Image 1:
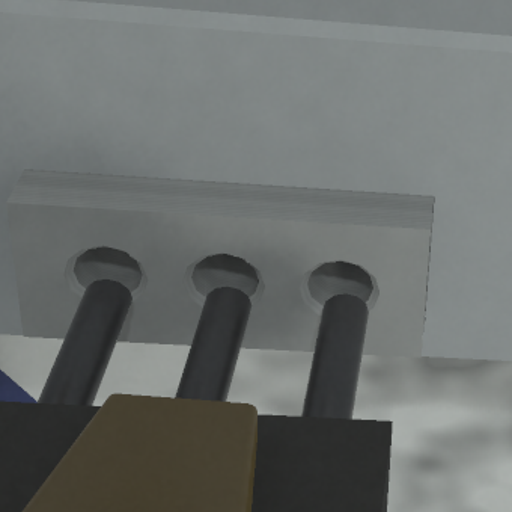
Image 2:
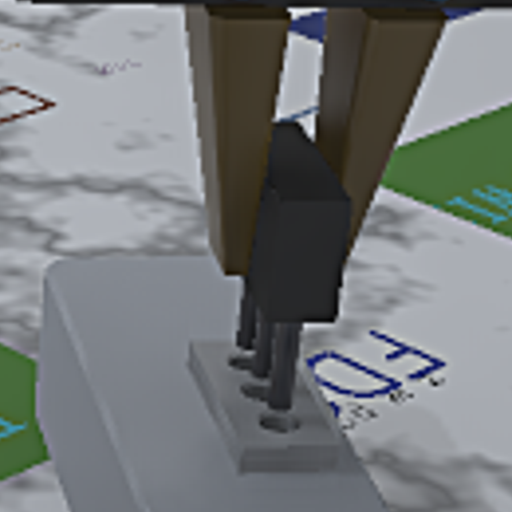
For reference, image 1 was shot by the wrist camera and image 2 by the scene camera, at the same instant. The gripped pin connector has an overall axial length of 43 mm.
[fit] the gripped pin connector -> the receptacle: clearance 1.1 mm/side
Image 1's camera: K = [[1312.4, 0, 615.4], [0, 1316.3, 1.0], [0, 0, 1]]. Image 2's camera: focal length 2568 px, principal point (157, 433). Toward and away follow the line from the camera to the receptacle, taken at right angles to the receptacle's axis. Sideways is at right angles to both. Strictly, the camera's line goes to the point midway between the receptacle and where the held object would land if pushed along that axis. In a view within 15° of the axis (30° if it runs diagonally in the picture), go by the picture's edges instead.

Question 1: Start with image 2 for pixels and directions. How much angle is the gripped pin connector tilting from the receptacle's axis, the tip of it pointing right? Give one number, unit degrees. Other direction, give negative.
0
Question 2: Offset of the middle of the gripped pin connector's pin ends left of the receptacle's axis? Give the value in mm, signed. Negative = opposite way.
0.2
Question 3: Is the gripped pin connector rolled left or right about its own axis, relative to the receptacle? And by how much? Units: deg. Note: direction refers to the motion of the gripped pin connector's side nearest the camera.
0°
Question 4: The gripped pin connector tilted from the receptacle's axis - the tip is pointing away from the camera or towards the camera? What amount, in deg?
0°
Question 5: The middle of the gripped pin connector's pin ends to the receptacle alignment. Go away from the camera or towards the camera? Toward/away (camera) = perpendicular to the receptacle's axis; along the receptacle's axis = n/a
Towards
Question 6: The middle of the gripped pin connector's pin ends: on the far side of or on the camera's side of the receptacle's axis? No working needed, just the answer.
Far side
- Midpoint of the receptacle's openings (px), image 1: (223, 284)
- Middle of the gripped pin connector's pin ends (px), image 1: (228, 303)
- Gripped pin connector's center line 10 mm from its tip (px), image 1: (207, 376)
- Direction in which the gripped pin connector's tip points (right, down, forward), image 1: [-0.05, -0.50, 0.86]
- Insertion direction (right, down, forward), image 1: [-0.06, -0.50, 0.86]
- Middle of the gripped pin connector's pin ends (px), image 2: (263, 374)
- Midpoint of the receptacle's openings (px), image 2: (262, 390)
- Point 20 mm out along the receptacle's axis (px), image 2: (274, 293)
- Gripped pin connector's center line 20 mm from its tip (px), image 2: (275, 277)
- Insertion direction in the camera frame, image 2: [-0.09, 0.88, 0.47]
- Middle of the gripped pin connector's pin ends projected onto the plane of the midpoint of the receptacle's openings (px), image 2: (261, 388)
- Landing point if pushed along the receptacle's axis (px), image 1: (233, 284)
